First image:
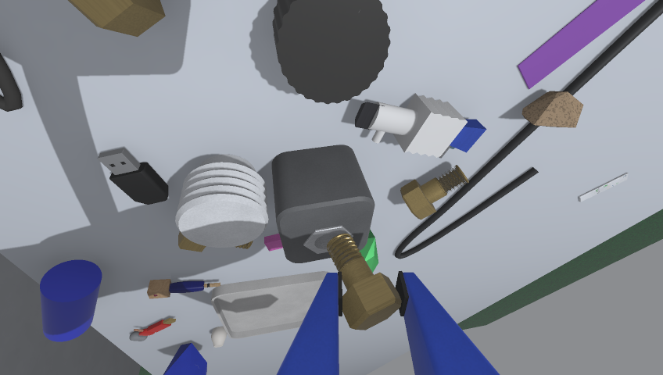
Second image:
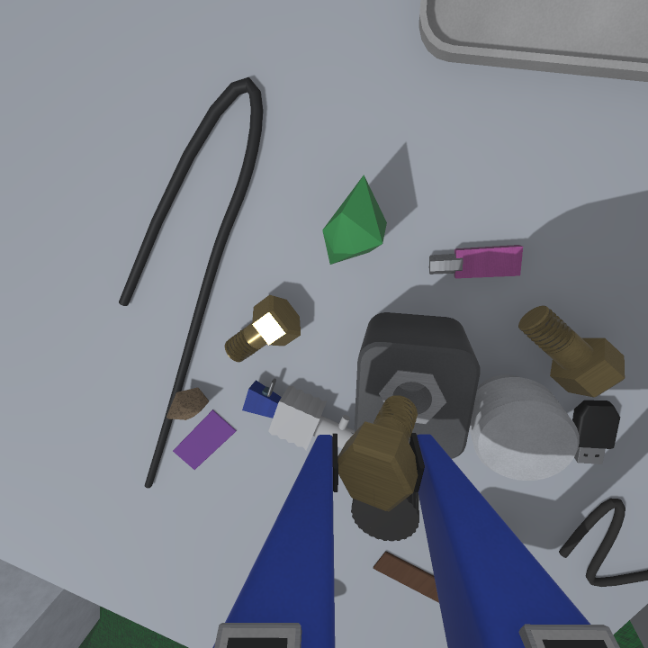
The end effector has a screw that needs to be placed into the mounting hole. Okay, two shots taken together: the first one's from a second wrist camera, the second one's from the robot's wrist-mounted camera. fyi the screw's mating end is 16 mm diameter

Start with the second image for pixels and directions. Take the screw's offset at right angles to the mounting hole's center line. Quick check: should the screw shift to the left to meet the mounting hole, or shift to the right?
It should shift to the right.
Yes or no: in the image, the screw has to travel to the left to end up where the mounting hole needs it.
No
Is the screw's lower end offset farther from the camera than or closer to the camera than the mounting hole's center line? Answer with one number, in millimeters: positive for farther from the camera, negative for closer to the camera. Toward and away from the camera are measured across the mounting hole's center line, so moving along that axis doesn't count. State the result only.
3.8
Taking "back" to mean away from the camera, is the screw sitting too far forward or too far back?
too far back
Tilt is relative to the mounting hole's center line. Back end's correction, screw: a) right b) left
a
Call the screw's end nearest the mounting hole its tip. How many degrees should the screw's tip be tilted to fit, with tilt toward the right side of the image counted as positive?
-12°
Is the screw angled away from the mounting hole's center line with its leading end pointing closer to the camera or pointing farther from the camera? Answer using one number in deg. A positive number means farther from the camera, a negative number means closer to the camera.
-1
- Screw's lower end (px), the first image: (338, 241)
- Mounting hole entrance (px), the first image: (329, 241)
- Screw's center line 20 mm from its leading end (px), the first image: (355, 272)
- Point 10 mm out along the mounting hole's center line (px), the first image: (332, 256)
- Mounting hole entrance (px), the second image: (412, 398)
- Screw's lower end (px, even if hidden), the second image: (400, 409)
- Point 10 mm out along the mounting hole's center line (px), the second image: (412, 411)
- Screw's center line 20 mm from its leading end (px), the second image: (388, 437)
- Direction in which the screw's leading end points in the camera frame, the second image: [0.43, -0.34, 0.84]
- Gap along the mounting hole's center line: 3.7 mm
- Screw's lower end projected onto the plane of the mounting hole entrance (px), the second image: (400, 405)
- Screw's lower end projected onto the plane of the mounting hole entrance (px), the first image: (337, 236)
